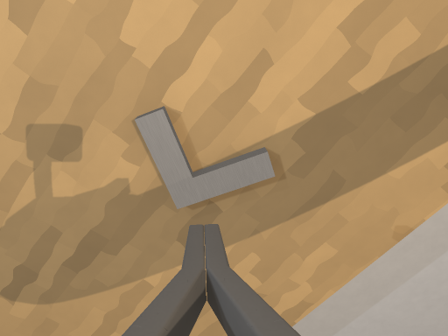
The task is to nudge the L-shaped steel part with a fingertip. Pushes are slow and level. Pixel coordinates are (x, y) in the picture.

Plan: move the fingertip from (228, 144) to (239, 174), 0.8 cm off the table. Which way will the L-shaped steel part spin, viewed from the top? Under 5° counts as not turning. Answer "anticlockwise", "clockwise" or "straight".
clockwise
